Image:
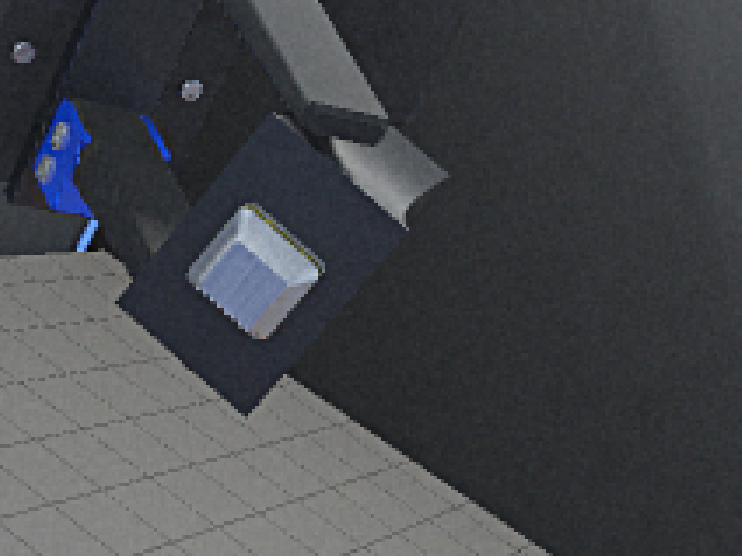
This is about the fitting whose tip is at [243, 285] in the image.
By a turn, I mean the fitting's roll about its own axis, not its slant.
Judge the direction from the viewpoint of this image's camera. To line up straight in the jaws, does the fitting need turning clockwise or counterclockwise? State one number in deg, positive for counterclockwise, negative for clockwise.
13

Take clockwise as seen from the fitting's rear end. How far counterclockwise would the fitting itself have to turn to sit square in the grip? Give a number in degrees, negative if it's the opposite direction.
-13

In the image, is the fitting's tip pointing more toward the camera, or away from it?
Toward
